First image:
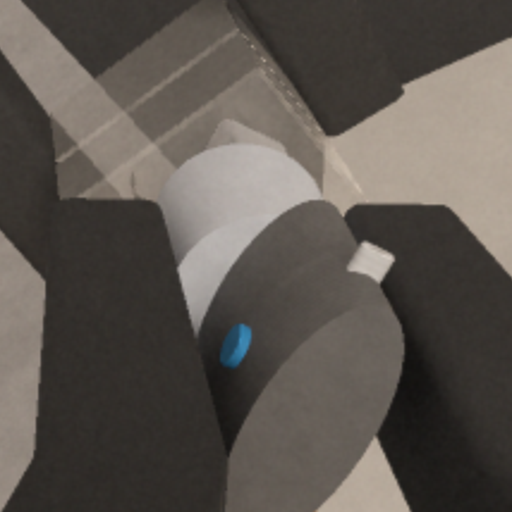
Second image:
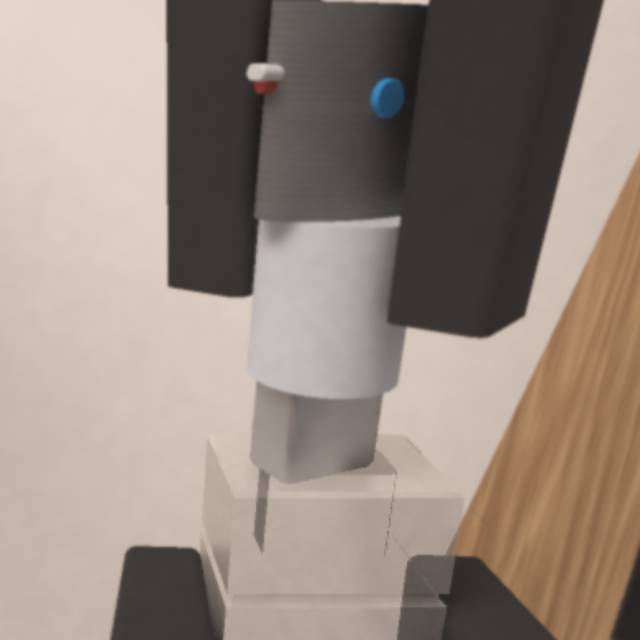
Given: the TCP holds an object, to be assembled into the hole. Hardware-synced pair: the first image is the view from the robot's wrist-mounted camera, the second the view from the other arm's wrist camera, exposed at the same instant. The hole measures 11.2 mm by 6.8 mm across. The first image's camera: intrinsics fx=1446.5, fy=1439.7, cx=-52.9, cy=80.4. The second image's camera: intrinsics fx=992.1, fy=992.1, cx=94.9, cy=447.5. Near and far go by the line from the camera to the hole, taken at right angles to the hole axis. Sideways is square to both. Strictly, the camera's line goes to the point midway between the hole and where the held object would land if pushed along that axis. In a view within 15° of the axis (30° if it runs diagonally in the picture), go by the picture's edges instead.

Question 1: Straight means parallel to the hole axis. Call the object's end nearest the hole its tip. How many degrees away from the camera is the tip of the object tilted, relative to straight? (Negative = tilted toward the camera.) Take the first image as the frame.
3°
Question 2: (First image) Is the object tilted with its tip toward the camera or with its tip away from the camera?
It's tilted 3° with its tip away from the camera.
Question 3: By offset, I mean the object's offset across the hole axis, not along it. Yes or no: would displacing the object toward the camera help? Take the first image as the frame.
No
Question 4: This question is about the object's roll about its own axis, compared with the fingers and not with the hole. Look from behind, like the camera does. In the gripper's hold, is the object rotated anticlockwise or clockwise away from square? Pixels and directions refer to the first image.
It's rotated clockwise by 25 degrees.
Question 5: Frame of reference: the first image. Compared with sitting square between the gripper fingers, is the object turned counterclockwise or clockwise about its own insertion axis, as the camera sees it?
Clockwise
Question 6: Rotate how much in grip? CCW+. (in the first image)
+25°
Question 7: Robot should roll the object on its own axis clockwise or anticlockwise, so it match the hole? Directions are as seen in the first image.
clockwise
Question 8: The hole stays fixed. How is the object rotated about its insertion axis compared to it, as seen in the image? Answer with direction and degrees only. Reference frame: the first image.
counterclockwise 25 degrees
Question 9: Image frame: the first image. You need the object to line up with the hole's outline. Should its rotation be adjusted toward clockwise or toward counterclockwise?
It should be adjusted toward clockwise.
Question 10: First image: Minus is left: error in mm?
1.4 mm
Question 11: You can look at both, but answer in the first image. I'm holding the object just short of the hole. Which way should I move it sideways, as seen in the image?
Left.
